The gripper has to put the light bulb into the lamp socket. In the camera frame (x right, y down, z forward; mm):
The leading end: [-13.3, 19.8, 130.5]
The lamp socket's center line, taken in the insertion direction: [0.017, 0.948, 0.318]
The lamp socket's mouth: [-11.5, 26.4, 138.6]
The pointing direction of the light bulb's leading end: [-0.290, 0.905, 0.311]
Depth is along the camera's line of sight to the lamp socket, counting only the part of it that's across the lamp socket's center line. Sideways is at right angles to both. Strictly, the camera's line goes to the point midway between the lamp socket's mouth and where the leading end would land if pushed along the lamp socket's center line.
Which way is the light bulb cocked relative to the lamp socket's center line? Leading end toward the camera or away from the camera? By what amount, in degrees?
Away, 2°

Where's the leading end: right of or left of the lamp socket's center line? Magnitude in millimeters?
Left, 2 mm

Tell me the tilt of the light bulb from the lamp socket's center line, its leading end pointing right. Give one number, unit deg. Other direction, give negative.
-18

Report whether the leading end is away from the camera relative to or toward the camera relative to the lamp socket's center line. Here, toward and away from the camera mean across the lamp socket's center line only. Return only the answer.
Toward
